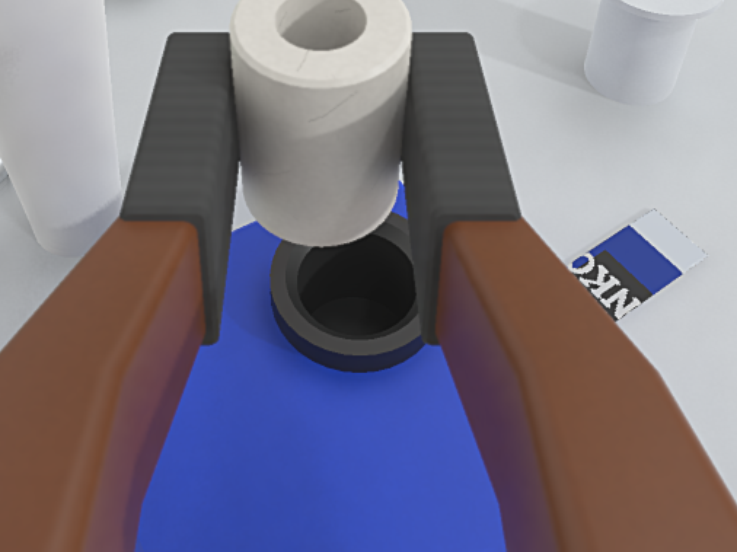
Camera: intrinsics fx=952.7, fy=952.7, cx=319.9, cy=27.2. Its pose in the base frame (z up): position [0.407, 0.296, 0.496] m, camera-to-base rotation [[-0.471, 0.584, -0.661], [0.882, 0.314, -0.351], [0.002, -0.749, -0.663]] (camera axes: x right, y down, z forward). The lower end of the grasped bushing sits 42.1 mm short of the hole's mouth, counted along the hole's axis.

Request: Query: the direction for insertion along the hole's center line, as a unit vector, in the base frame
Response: [0.00, 0.00, -1.00]
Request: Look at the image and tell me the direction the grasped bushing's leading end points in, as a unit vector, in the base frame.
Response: [0.00, 0.00, -1.00]
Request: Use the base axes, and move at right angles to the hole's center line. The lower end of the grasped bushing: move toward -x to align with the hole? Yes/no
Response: yes
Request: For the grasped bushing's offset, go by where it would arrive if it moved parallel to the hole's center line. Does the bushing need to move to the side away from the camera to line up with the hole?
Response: Yes
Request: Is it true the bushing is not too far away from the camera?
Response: Yes
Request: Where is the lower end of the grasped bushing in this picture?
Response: (320, 181)
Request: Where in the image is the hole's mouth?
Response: (357, 274)
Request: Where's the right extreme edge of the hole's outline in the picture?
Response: (418, 276)
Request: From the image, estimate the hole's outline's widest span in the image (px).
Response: 122
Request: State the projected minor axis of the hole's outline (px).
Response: 104
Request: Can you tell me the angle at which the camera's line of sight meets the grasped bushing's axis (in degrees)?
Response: 39.3
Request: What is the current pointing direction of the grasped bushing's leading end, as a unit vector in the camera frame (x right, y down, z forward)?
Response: [0.00, 0.75, 0.66]
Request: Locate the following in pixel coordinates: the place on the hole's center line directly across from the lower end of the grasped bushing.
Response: (365, 99)
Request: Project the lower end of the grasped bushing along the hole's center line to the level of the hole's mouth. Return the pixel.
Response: (319, 354)
